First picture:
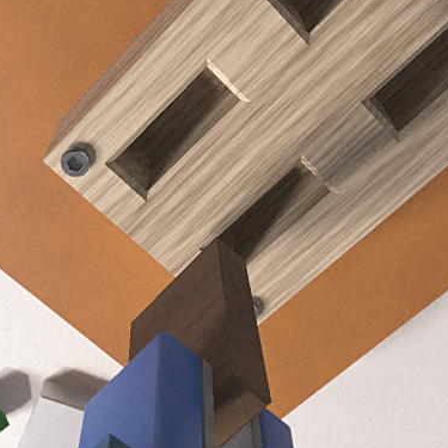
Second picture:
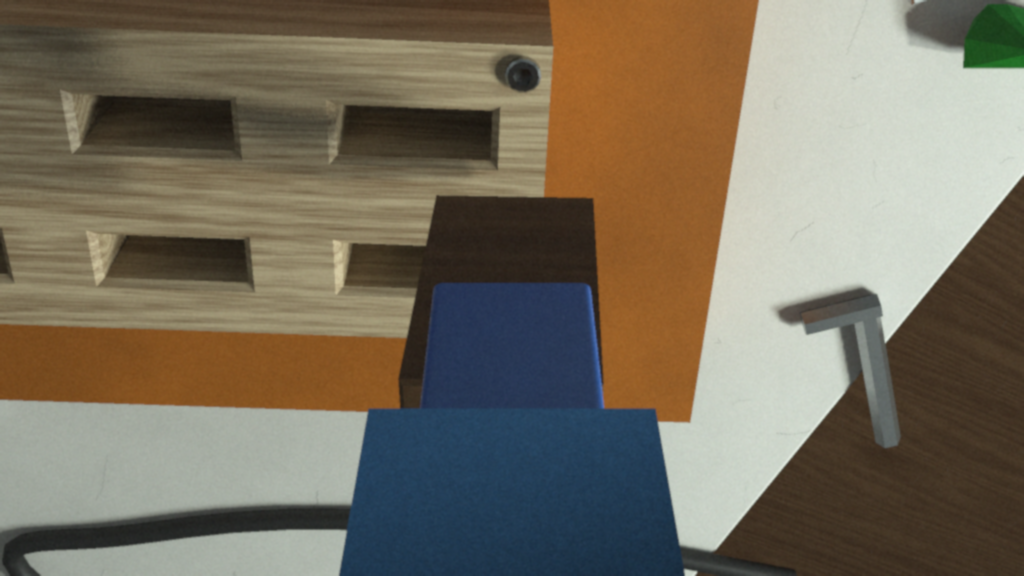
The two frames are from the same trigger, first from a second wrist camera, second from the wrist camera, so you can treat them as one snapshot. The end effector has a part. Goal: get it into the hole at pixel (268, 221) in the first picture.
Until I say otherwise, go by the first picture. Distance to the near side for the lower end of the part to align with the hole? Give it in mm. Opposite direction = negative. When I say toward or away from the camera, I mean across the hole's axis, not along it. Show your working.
The first picture: tip at (187, 291), hole at (268, 221)
The second picture: tip at (514, 216), hole at (413, 135)
Let g be the gap along the axis, d the offset away from the first picture's camera, and s the offset to the right in the first picture
s ≈ -20.5 mm
In the first picture it looks 12.0 mm out along the axis: 0.41 g + 0.9 d + 0.1 s = 12.0
In the second picture it looks 11.1 mm out along the axis: 0.42 g - 0.79 d - 0.45 s = 11.1
Solving: g = 18.2 mm, d = 7.3 mm
Answer: 7.3
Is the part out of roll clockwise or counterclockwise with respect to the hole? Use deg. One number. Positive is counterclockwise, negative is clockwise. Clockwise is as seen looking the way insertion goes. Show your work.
Across its tip, its midline runs from (174, 281) to (199, 300)
Matched to the hole, that would run from (175, 280) to (198, 301)
So it's rolled about 2° counterclockwise
Answer: 2
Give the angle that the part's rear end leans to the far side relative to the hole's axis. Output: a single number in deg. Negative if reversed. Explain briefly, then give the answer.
Tip at (187, 291)
20 mm back along its center line: (189, 333)
If it were straight, that would be at (187, 335)
The difference has a component of 2.0 px to the near side
At about 4.04 px/mm, that's 2.0 / 4.04 = 0.5 mm
Its rear end leans asin(0.5 / 20) = 1° that way, so its tip points to the far side
Answer: -1
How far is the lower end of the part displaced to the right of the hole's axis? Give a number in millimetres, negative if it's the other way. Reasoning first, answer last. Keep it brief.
Tip at (187, 291), hole at (268, 221)
Gap along the axis ≈ 18.1 mm
Pushed straight in, it lands at (187, 256)
Its miss has a component of 83.7 px left
Scale that way ≈ 4.08 px/mm
Offset = 83.7 / 4.08 = 20.5 mm
Answer: -20.5
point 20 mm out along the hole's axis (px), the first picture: (275, 258)
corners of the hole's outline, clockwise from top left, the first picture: (207, 248), (301, 163), (331, 193), (237, 276)
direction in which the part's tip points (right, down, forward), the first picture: [-0.03, -0.51, 0.86]
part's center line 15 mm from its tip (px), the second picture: (511, 256)
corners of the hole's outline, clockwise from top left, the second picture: (334, 107), (492, 113), (490, 163), (336, 157)
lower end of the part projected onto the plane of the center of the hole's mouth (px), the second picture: (514, 173)
